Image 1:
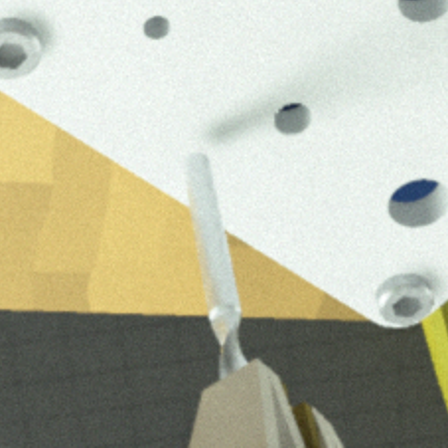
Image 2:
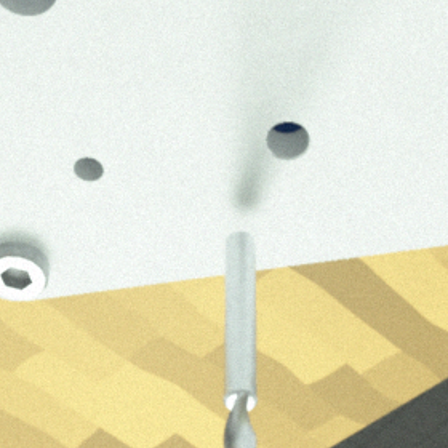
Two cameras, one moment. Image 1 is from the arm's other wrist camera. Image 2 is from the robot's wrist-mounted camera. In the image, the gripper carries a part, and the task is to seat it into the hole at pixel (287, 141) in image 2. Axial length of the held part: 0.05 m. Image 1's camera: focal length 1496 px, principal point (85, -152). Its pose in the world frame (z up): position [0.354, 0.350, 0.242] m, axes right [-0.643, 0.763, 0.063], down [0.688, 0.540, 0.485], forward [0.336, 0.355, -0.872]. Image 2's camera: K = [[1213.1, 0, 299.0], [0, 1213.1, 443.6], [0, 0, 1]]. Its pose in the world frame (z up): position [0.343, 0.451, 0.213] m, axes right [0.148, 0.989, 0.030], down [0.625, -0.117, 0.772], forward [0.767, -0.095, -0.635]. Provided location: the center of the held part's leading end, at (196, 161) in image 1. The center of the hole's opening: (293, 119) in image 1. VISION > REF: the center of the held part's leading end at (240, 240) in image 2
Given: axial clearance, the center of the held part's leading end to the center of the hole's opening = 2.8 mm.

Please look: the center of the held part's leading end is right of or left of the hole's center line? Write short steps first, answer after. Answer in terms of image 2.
Leading end at (240, 240), hole at (287, 141)
Gap along the axis ≈ 2.8 mm
Pushed straight in, it lands at (240, 223)
Its miss has a component of 48.8 px left
Scale that way ≈ 9.87 px/mm
Offset = 48.8 / 9.87 = 4.9 mm
=> Left
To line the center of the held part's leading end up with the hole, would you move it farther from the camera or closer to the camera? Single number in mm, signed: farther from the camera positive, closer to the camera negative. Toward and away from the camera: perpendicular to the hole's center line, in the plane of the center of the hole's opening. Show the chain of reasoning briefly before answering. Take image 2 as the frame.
Image 2: leading end at (240, 240), hole at (287, 141)
Image 1: leading end at (196, 161), hole at (293, 119)
Let g be the gap along the axis, d the offset away from image 2's camera, and s the offset to the right in image 2
s ≈ -5.0 mm
In image 2 it looks 9.8 mm out along the axis: 0.6 g + 0.8 d + 0.03 s = 9.8
In image 1 it looks -11.4 mm across the axis (right is positive): -0.91 d + 0.41 s = -11.4
Solving: g = 2.9 mm, d = 10.3 mm
=> -10.3
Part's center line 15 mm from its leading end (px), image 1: (215, 262)
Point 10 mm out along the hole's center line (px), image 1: (311, 181)
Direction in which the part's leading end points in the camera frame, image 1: [-0.06, -0.49, 0.87]
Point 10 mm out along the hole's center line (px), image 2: (290, 207)
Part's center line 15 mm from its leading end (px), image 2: (240, 345)
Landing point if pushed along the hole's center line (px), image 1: (192, 145)
